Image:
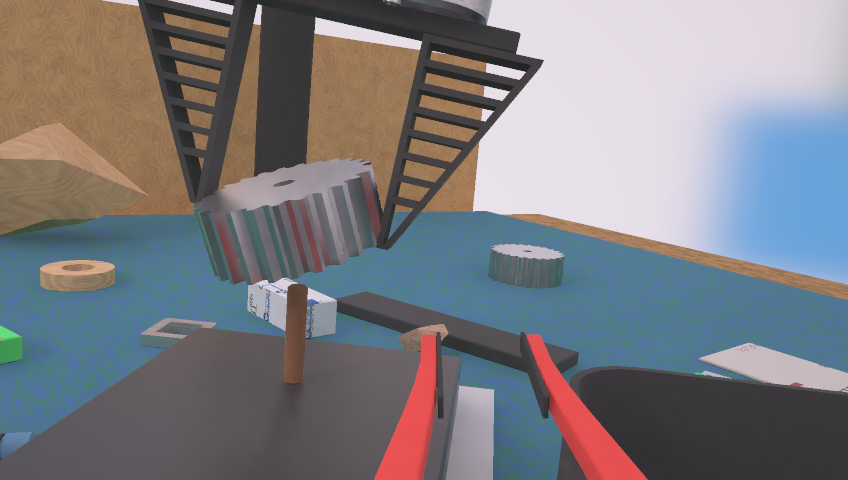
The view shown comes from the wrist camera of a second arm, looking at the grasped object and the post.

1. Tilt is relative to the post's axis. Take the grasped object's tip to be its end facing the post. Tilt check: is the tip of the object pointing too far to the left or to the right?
right
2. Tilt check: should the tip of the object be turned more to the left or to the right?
left
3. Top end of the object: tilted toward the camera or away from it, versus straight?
Toward
